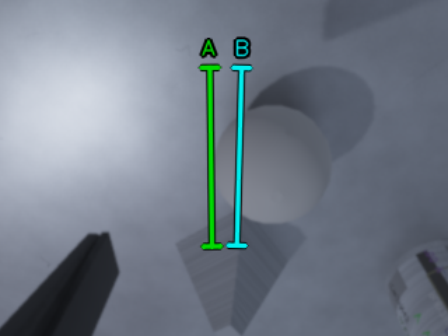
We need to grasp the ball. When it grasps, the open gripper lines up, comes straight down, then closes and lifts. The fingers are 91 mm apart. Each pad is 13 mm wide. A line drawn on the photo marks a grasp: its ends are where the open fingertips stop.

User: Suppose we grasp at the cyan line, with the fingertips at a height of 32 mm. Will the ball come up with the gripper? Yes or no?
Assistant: Yes
